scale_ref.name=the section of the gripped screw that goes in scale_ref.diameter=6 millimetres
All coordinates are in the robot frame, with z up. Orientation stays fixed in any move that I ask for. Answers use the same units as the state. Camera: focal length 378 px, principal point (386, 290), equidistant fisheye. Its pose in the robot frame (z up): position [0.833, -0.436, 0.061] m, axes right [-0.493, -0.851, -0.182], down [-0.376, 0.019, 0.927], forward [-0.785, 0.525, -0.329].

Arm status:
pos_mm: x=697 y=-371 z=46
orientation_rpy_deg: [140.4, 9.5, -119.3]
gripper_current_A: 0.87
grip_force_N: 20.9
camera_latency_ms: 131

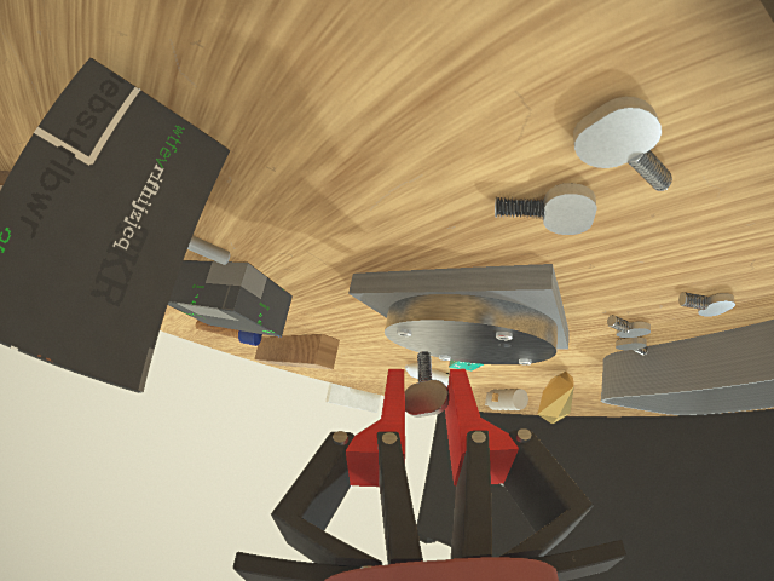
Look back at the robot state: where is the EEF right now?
x=697 y=-371 z=46

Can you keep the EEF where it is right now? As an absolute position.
x=697 y=-371 z=46
